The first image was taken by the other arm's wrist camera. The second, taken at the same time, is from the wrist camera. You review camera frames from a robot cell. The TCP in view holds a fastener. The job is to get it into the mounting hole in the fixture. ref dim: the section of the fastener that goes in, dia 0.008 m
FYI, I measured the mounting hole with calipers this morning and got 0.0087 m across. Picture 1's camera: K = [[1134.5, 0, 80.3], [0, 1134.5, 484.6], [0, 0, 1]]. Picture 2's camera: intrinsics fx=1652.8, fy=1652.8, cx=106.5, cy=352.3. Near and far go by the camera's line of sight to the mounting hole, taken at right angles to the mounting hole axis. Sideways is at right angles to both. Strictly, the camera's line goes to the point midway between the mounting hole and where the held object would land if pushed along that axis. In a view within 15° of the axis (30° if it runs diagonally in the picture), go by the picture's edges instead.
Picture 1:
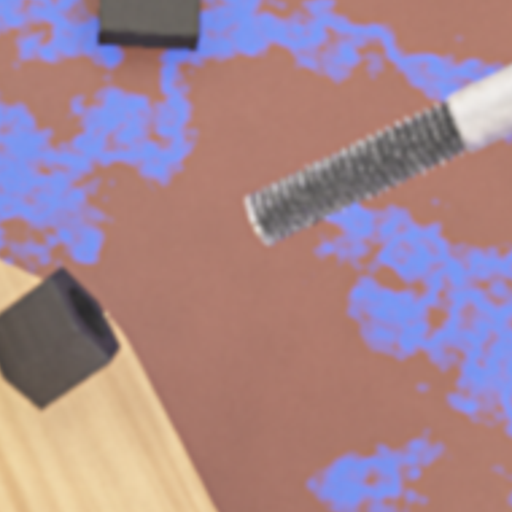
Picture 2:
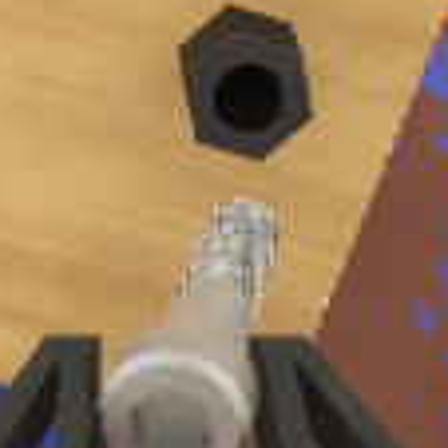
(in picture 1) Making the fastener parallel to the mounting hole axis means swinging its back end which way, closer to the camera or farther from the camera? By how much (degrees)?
farther, 7.5 deg

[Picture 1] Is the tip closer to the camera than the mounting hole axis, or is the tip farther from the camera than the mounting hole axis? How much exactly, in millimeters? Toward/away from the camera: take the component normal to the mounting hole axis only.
farther, 7 mm

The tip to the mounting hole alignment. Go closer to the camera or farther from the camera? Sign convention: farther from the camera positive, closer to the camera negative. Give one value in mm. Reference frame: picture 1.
-7

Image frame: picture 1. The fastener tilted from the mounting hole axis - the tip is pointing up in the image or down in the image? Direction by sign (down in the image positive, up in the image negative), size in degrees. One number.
-9.3

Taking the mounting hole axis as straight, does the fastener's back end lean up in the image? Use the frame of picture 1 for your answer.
no
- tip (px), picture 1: (258, 221)
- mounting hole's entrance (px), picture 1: (87, 312)
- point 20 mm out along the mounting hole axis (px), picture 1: (202, 230)
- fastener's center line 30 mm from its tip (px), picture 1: (468, 120)
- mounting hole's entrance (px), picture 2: (248, 98)
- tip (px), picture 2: (243, 232)
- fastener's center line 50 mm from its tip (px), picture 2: (182, 397)
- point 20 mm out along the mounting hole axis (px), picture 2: (262, 153)
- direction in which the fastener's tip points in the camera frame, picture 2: [0.18, -0.34, 0.92]
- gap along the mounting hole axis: 26 mm
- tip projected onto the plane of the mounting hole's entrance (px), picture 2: (226, 153)
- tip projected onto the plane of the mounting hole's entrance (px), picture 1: (111, 324)
